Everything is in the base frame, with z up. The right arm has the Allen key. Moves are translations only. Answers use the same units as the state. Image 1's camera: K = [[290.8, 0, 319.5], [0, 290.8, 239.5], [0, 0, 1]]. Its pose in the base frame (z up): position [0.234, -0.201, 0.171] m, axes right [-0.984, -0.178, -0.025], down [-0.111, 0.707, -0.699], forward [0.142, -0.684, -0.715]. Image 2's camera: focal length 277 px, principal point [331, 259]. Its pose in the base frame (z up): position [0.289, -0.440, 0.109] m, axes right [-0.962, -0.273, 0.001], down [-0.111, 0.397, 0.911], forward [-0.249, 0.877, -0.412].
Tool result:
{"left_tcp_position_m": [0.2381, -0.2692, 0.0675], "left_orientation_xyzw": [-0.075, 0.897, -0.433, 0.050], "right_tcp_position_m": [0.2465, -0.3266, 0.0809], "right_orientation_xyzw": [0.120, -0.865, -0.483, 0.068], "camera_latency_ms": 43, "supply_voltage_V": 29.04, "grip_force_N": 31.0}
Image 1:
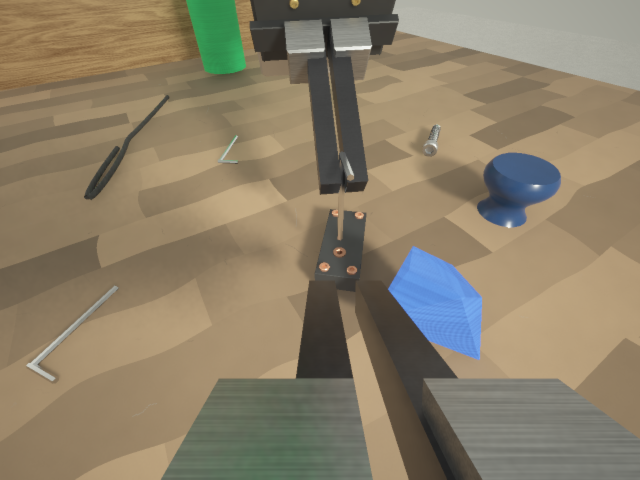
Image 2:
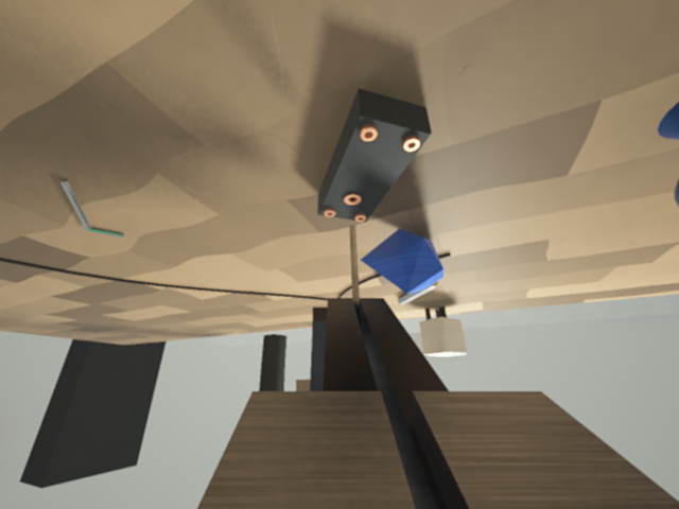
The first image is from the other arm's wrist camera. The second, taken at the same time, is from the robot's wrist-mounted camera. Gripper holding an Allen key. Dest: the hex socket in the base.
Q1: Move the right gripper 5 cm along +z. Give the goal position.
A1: [0.2465, -0.3266, 0.1309]
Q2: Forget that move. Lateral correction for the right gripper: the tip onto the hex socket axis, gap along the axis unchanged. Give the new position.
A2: [0.2465, -0.3283, 0.0809]
